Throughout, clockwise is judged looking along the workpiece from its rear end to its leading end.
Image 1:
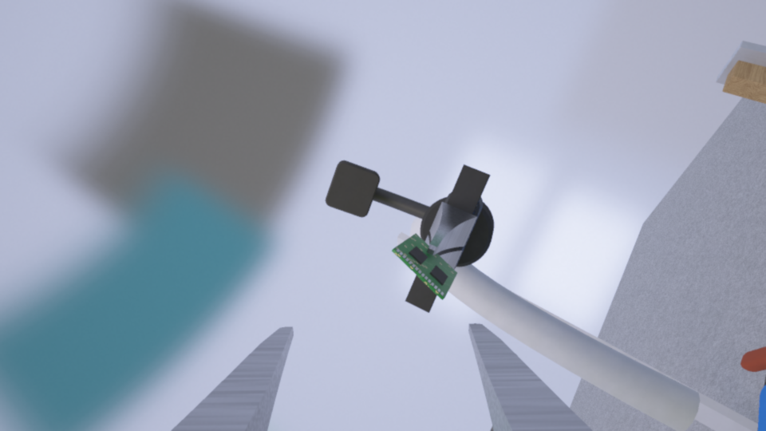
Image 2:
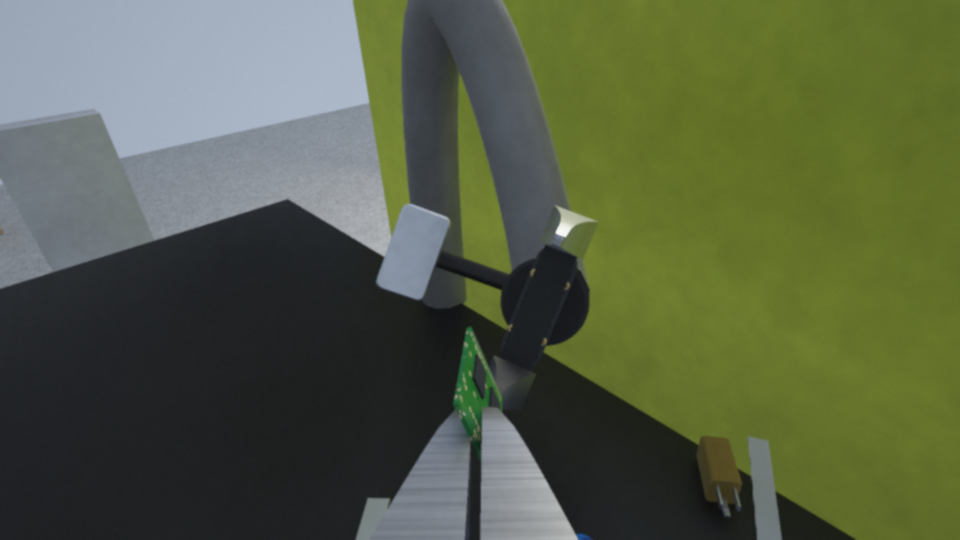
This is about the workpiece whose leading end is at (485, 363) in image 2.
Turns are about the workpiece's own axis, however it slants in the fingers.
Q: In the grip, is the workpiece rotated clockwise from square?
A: No
